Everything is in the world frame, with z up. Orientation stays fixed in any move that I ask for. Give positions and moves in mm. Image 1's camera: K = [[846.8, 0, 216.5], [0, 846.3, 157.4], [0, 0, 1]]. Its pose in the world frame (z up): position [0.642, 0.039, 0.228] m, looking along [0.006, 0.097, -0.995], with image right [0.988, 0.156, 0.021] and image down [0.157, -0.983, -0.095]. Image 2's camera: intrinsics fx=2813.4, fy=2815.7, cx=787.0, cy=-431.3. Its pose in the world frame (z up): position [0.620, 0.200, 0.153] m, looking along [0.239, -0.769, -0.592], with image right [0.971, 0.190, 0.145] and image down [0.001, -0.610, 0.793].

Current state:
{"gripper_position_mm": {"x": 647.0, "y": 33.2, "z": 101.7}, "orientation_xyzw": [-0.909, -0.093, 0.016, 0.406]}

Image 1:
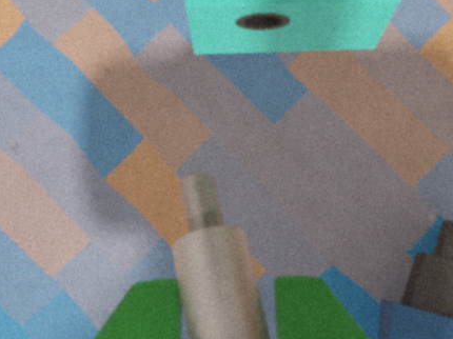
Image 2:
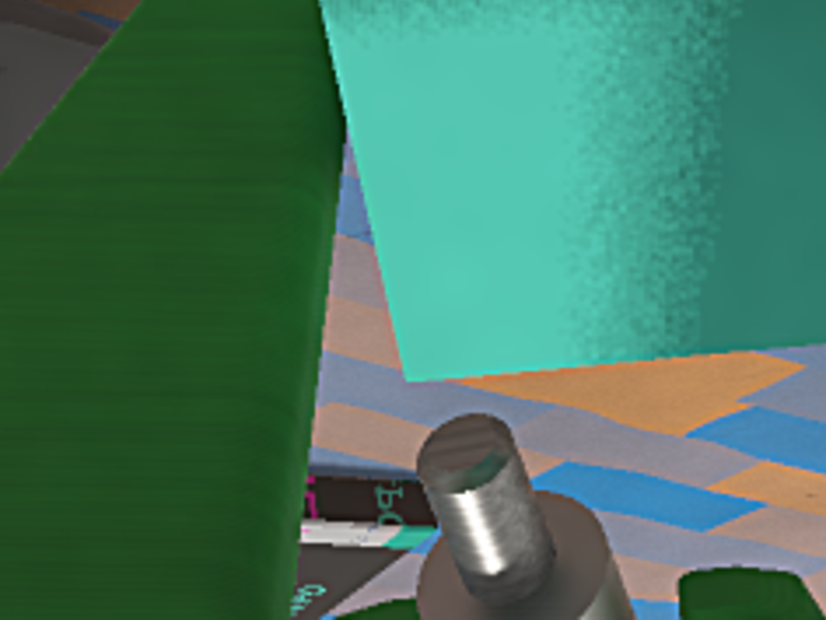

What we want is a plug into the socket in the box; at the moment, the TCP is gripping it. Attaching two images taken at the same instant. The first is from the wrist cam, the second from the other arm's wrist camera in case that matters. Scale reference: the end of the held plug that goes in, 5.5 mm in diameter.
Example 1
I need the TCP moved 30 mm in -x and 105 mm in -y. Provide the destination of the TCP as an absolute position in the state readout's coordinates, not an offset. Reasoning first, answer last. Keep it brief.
Now at {"x": 647.0, "y": 33.2, "z": 101.7}
Move by {"x": -30.0, "y": -105.0, "z": 0.0}
x: 647.0 - 30.0 = 617.0
y: 33.2 - 105.0 = -71.8
z: 101.7 + 0.0 = 101.7
So: {"x": 617.0, "y": -71.8, "z": 101.7}
